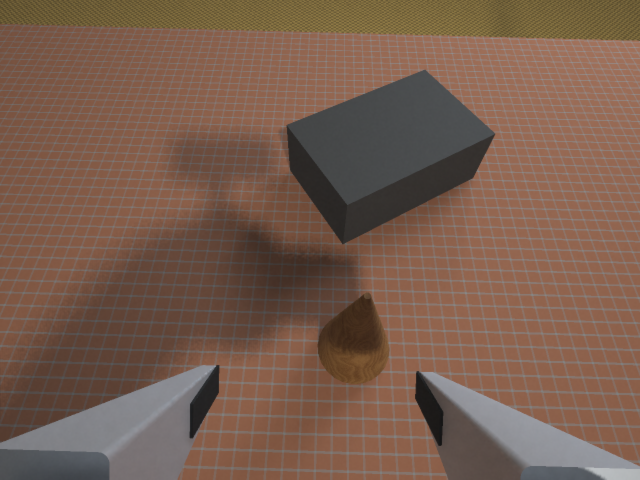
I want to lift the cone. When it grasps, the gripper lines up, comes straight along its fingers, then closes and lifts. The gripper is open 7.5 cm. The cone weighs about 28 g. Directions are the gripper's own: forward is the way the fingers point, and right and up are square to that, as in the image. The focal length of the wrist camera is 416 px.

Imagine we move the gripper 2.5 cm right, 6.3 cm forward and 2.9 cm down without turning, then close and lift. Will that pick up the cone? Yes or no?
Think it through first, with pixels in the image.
Open fingertips: (294, 385) and (434, 390)
Their height above the table: 2.6 cm
Way in: clear.
Between the pads: nothing. They close 1.4 cm short of it.
Answer: No

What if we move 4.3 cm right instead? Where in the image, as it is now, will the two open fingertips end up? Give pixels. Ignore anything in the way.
(332, 382) and (529, 388)

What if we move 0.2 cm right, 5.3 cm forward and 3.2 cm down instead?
(247, 398) and (392, 402)

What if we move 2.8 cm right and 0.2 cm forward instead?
(292, 378) and (486, 384)

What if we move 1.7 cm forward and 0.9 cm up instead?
(229, 340) and (407, 346)
